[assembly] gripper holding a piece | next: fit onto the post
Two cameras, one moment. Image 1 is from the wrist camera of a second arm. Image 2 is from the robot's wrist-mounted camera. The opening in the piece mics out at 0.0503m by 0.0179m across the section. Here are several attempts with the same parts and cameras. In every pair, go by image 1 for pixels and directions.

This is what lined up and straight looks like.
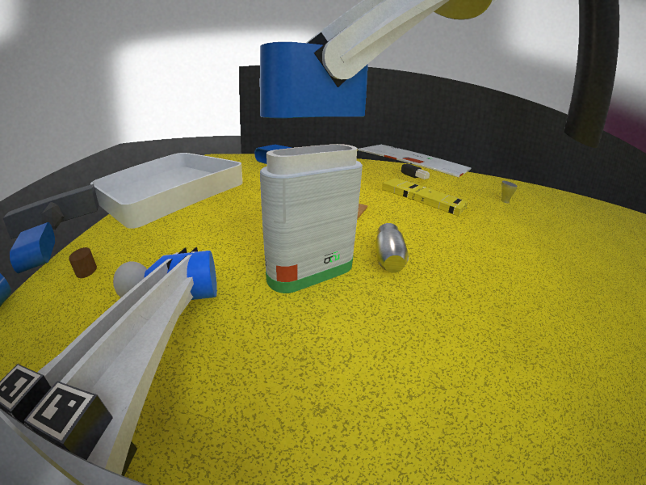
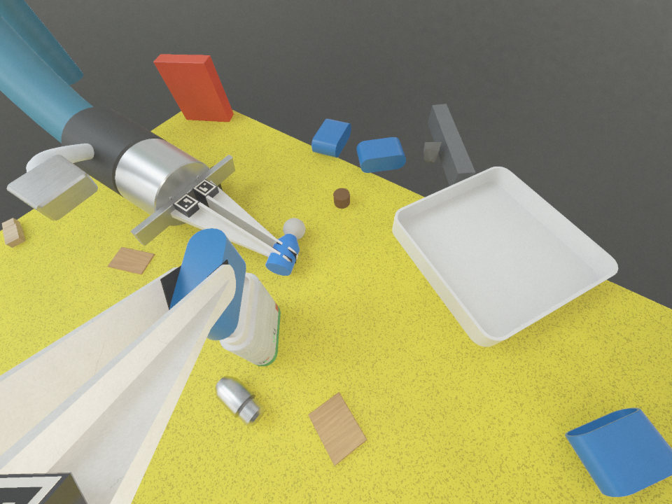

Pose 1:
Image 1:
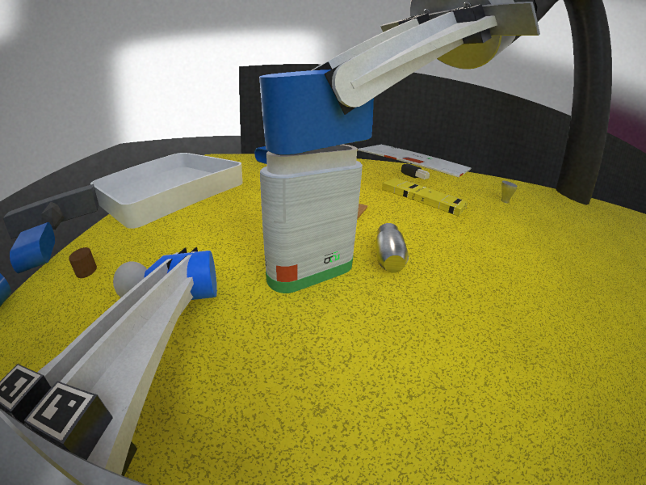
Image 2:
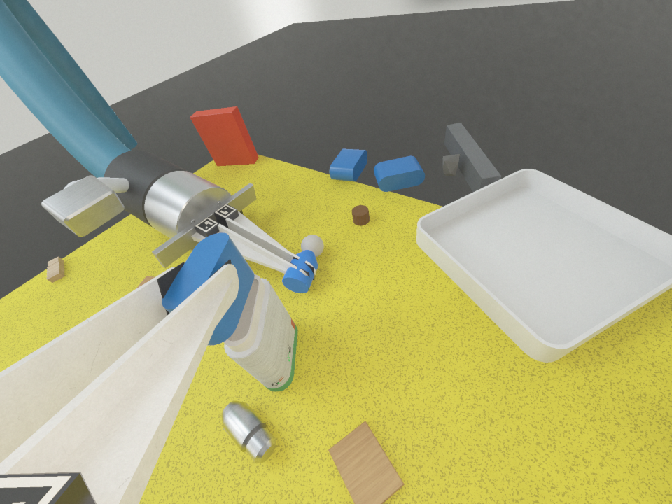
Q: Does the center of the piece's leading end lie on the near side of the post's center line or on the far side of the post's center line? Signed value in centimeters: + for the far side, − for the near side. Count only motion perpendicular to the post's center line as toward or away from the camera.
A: -0.43
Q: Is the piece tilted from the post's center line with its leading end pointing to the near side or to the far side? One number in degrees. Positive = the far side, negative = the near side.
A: 8

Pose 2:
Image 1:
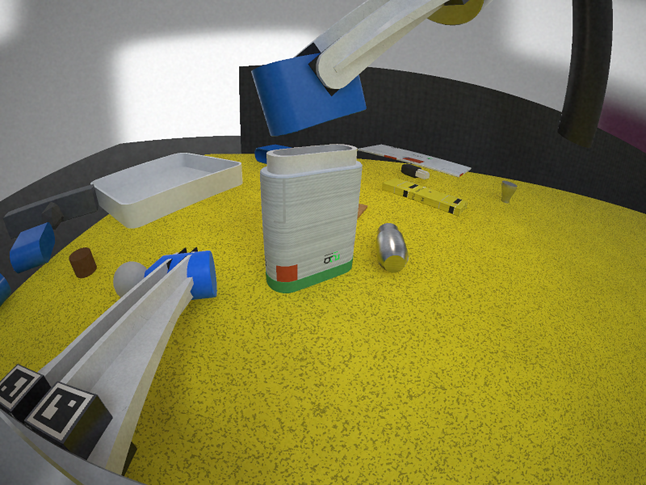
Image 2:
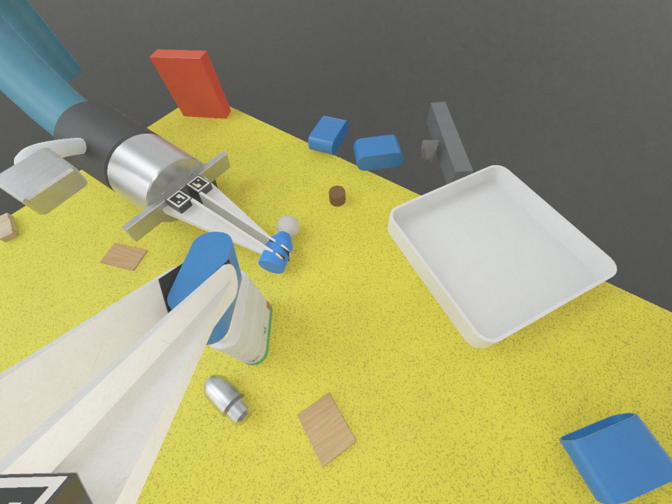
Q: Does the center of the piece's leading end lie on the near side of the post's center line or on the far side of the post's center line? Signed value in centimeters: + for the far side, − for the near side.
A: 0.59
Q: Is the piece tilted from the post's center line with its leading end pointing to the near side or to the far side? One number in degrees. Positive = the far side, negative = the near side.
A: 1
